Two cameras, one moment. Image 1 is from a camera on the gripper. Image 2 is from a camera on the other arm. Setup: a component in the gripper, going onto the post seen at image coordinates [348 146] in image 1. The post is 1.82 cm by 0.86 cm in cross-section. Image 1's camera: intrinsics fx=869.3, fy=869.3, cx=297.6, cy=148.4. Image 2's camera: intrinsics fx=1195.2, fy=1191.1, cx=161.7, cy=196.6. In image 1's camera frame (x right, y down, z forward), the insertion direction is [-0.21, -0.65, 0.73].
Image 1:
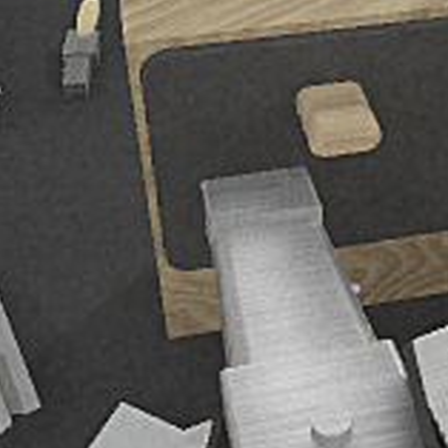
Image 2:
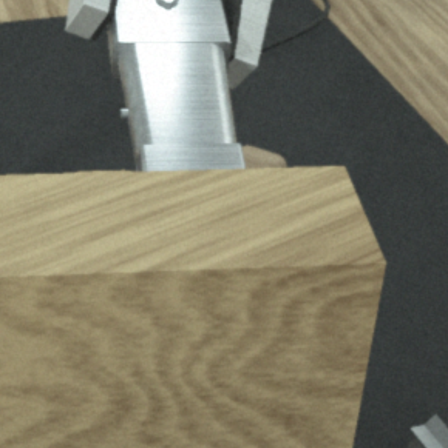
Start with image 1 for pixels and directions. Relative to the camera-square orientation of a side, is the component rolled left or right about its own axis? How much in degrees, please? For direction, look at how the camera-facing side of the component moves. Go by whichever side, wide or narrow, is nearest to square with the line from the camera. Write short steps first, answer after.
Across its leading end, its midline runs from (204, 208) to (307, 192)
Square to the camera, that would run from (205, 215) to (306, 185)
So it's rolled about 10° right
Final answer: Right, 10°

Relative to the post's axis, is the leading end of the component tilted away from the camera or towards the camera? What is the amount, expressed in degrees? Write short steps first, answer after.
If it were straight, the component would be seen about 45° from end-on
It's seen about 35° from end-on
Its tail end leans 45 - 35 = 10° towards the camera, so its leading end points away from the camera
Final answer: Away, 10°

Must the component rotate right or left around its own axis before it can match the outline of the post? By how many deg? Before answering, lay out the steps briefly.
Across its leading end, its midline runs from (204, 208) to (307, 192)
Matched to the post, that would run from (204, 208) to (307, 193)
So it's rolled about 1° left
Final answer: Right, 1°

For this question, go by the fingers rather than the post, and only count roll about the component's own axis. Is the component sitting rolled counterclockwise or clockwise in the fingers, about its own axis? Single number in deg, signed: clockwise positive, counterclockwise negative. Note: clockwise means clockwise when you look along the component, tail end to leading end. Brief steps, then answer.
Across its leading end, its midline runs from (204, 208) to (307, 192)
Square in the fingers, that would run from (209, 223) to (303, 178)
So it's rolled about 21° clockwise
Final answer: 21

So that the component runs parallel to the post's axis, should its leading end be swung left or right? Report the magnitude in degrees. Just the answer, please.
Right, 2°

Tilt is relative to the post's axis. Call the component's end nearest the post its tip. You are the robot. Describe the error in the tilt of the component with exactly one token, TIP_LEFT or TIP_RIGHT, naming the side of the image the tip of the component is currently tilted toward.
TIP_LEFT

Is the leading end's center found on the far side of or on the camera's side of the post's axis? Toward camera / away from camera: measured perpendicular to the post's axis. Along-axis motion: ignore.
Far side

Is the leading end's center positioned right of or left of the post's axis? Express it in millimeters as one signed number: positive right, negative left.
-26.2
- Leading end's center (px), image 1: (256, 200)
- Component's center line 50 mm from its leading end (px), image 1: (295, 334)
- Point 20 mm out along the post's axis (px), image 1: (369, 201)
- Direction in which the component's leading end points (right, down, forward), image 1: [-0.20, -0.50, 0.84]
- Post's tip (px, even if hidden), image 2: (101, 181)
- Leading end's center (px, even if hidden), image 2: (195, 216)
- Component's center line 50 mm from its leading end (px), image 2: (175, 88)
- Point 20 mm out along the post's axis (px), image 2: (96, 138)
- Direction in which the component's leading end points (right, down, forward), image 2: [0.09, 0.71, -0.70]
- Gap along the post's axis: 1.7 mm
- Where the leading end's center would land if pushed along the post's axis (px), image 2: (196, 220)
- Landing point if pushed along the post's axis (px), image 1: (255, 196)

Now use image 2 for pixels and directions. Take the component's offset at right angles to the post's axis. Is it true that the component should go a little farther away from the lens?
No

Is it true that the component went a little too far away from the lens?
Yes
